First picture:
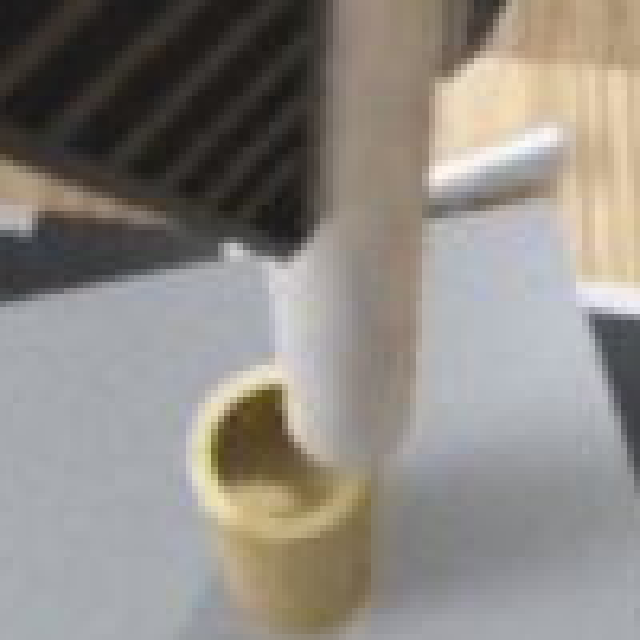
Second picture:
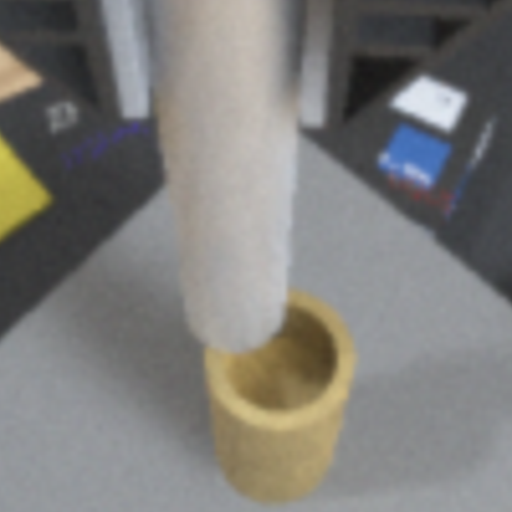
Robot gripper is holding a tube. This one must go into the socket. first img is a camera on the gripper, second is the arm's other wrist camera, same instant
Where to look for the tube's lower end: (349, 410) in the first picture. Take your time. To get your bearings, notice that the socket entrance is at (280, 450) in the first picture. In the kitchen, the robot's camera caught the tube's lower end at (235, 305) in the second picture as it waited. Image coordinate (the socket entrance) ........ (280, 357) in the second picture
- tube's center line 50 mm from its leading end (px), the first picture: (342, 184)
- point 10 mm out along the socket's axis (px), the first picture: (275, 419)
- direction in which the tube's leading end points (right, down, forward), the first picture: [0.00, 0.37, 0.93]
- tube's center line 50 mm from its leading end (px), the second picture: (228, 123)
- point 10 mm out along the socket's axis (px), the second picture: (282, 332)
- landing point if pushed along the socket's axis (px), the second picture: (235, 322)
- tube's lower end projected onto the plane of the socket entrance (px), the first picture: (349, 431)
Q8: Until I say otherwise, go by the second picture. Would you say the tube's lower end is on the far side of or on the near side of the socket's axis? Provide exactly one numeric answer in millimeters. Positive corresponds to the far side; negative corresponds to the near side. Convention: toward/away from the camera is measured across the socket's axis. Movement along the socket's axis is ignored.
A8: 5.3
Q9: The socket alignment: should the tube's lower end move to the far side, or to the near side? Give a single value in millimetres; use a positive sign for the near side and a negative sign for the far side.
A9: 5.3
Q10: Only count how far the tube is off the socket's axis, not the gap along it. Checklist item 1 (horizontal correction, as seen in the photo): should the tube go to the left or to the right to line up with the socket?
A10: Right
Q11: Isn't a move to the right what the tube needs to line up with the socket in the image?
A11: Yes
